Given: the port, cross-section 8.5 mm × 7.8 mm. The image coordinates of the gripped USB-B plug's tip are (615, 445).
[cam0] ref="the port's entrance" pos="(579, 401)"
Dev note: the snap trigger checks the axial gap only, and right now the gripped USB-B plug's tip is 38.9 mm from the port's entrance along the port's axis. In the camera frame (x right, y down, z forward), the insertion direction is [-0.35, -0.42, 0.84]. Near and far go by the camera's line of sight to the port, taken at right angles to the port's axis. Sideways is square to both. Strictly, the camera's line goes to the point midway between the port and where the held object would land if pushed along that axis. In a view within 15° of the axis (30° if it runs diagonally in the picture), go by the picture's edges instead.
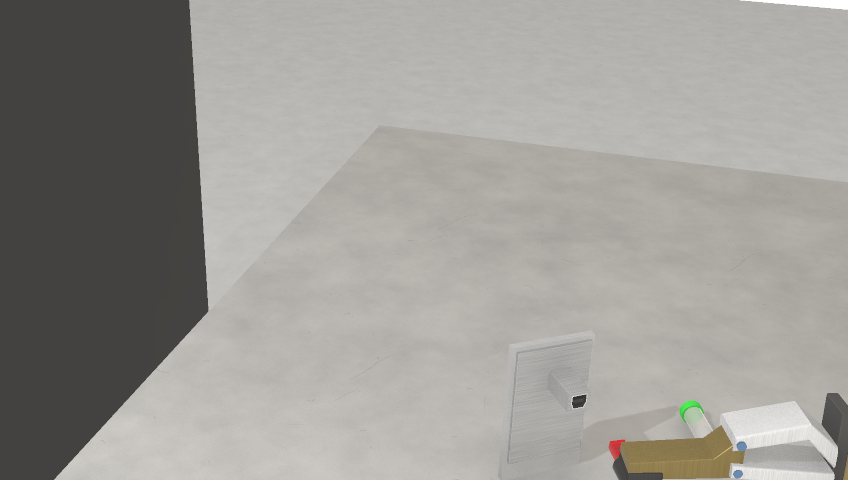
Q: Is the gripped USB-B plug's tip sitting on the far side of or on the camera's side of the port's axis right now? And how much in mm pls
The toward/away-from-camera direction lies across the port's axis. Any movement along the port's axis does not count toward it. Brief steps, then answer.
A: Tip at (615, 445), port at (579, 401)
Gap along the axis ≈ 38.9 mm
Pushed straight in, it lands at (578, 402)
Its miss has a component of 0.8 px away from the camera
Scale that way ≈ 1.34 px/mm
Offset = 0.8 / 1.34 = 0.6 mm
So: 0.6 mm to the far side
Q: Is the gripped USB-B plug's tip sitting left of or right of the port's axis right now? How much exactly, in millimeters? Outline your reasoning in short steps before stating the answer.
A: Tip at (615, 445), port at (579, 401)
Gap along the axis ≈ 38.9 mm
Pushed straight in, it lands at (578, 402)
Its miss has a component of 0.8 px left
Scale that way ≈ 1.86 px/mm
Offset = 0.8 / 1.86 = 0.4 mm
So: 0.4 mm left
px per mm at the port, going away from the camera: 1.3
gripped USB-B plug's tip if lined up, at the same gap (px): (616, 443)
